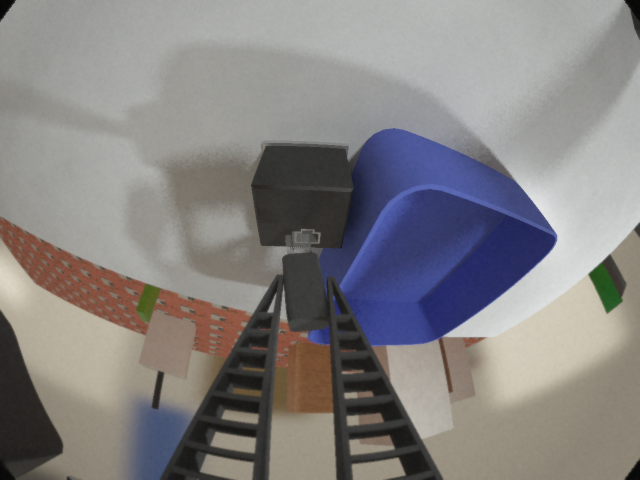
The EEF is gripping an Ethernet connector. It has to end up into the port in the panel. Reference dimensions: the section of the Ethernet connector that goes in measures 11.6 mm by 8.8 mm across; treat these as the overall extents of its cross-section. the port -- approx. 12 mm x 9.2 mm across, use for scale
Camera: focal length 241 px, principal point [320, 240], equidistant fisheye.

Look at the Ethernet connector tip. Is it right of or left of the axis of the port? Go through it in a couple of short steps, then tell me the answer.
Tip at [297, 239], port at [307, 237]
Gap along the axis ≈ 7.9 mm
Pushed straight in, it lands at [297, 228]
Its miss has a component of 9.9 px left
Scale that way ≈ 1.87 px/mm
Offset = 9.9 / 1.87 = 5.3 mm
Final answer: Left

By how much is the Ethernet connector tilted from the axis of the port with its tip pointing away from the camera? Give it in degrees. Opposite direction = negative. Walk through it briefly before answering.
Tip at [297, 239]
30 mm back along its center line: [303, 287]
If it were straight, that would be at [293, 291]
The difference has a component of 3.2 px toward the camera
At about 1.19 px/mm, that's 3.2 / 1.19 = 2.7 mm
Its rear end leans asin(2.7 / 30) = 5° that way, so its tip points away from the camera
Final answer: 5

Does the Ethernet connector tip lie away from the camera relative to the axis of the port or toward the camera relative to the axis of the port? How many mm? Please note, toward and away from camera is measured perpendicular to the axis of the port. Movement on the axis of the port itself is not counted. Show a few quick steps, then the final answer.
Tip at [297, 239], port at [307, 237]
Gap along the axis ≈ 7.9 mm
Pushed straight in, it lands at [297, 228]
Its miss has a component of 9.2 px toward the camera
Scale that way ≈ 1.29 px/mm
Offset = 9.2 / 1.29 = 7.1 mm
Final answer: 7.1 mm toward

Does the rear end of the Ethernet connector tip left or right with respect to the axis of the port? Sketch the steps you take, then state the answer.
Tip at [297, 239]
30 mm back along its center line: [303, 287]
If it were straight, that would be at [293, 291]
The difference has a component of 9.9 px right
At about 2.38 px/mm, that's 9.9 / 2.38 = 4.2 mm
Its rear end leans asin(4.2 / 30) = 8° that way, so its tip points left
Final answer: Right
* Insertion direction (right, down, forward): [-0.01, -0.74, 0.67]
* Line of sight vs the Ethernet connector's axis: 43°
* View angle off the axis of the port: 47°
